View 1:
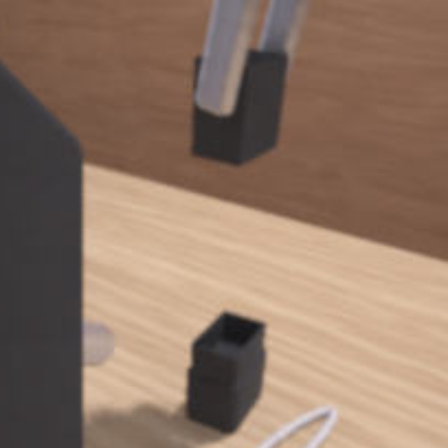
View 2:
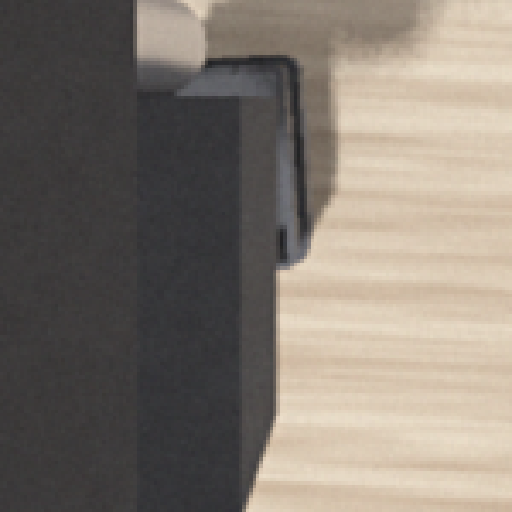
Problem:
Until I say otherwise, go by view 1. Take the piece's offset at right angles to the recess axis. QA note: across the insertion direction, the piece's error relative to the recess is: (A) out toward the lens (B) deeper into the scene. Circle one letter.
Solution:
B
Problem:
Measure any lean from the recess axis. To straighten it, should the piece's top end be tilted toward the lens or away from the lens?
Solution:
Away from the lens, 2 degrees.
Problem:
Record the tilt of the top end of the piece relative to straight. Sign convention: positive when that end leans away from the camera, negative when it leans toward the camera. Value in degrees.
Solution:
-2°
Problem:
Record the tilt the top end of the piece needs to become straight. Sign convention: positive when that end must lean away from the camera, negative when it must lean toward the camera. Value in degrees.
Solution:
2°
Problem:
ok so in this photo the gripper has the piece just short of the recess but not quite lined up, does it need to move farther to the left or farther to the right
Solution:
farther to the right
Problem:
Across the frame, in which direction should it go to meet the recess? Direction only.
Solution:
right
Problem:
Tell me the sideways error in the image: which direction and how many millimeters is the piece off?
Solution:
Left, 3.3 mm
